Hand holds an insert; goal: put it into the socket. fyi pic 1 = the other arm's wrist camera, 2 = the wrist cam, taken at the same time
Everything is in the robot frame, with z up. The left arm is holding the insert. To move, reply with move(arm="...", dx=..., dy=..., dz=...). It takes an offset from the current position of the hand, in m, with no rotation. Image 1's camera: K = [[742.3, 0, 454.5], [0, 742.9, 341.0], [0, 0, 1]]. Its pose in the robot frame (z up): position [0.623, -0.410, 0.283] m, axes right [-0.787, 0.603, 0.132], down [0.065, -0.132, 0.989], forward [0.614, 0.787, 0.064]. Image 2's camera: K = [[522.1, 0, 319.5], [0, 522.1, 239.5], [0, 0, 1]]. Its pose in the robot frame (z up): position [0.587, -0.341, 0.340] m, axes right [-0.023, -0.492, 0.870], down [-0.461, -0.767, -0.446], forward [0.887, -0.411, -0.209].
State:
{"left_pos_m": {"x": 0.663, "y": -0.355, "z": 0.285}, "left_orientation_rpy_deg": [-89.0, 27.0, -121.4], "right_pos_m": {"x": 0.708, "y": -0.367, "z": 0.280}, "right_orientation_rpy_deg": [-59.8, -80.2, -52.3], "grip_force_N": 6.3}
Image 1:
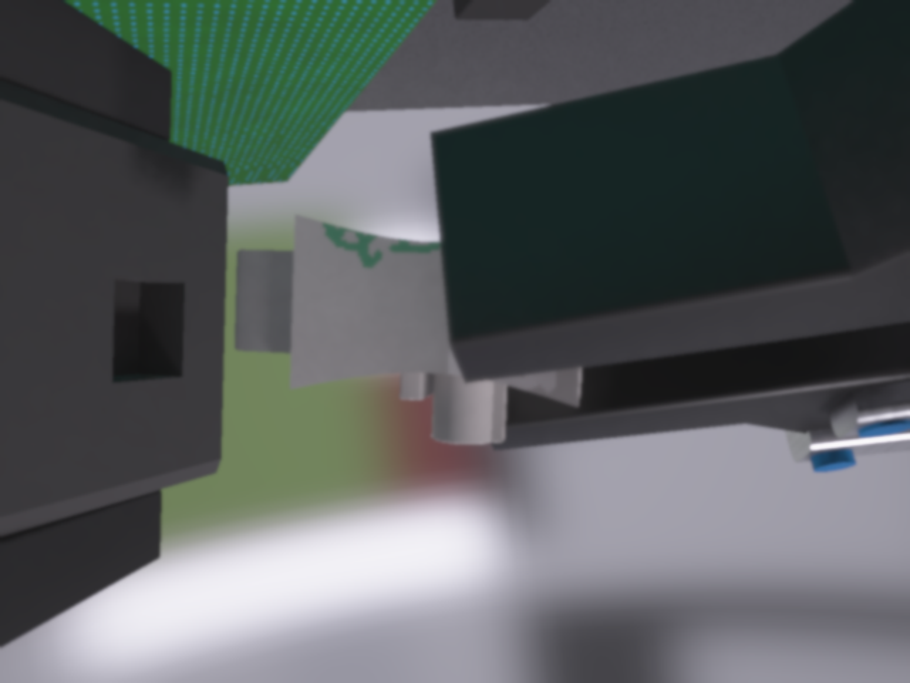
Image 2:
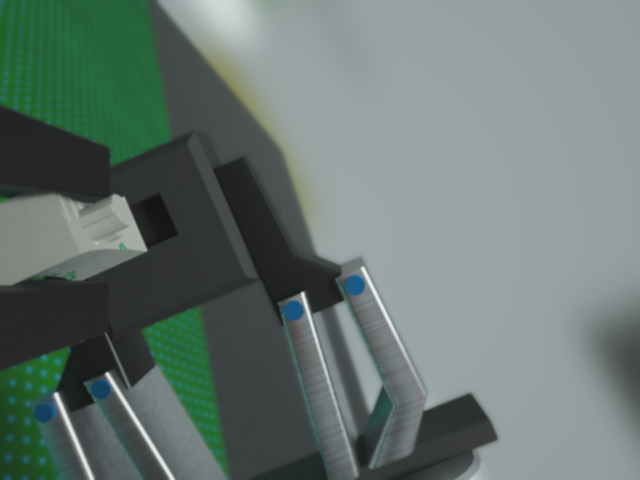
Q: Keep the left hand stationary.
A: move(arm="left", dx=0.000, dy=0.000, dz=0.000)
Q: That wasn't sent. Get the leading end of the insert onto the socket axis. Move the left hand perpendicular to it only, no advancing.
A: move(arm="left", dx=0.001, dy=0.001, dz=0.003)
